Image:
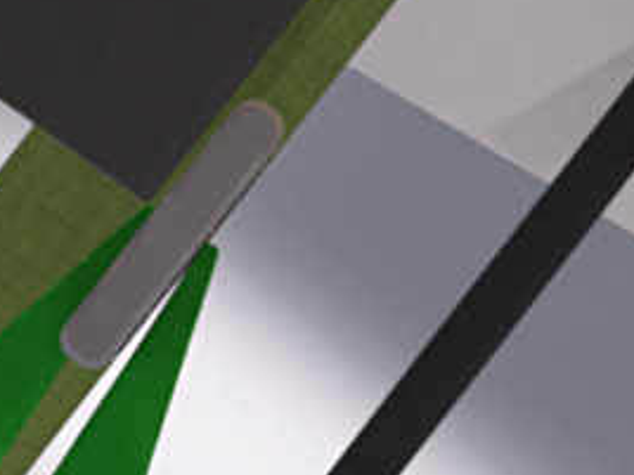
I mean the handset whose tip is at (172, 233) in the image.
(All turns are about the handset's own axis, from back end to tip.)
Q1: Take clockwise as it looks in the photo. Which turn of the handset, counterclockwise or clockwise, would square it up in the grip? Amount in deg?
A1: counterclockwise, 5 degrees

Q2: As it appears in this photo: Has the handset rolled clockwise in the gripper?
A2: yes

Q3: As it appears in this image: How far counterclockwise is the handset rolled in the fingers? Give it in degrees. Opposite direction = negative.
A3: -5

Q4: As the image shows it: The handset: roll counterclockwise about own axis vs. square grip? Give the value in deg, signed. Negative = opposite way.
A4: -5
